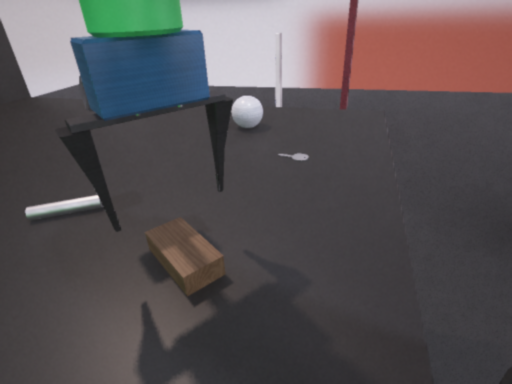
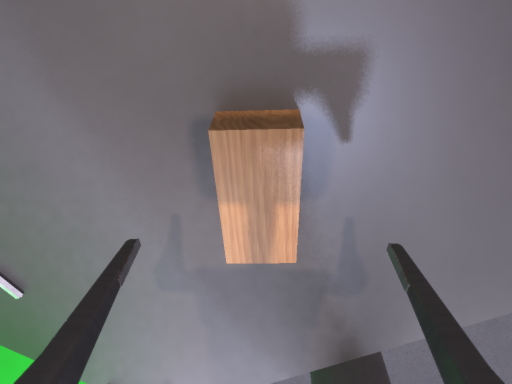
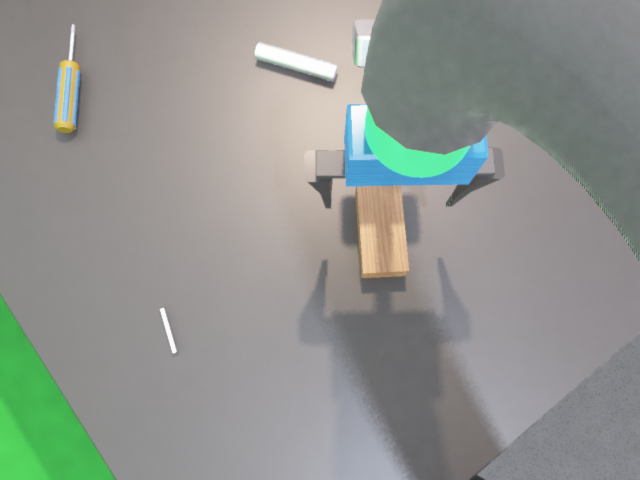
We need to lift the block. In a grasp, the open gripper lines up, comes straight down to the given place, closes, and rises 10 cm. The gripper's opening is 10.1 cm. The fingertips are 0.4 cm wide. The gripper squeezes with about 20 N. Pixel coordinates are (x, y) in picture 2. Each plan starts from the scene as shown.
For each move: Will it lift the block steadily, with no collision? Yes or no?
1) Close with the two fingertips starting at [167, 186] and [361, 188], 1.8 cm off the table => Yes
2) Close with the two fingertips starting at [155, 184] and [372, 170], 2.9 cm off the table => No
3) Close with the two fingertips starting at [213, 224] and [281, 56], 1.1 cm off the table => No
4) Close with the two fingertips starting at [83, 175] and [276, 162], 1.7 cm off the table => No
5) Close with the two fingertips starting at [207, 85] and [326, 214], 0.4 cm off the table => No
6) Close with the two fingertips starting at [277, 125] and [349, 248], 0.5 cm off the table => No
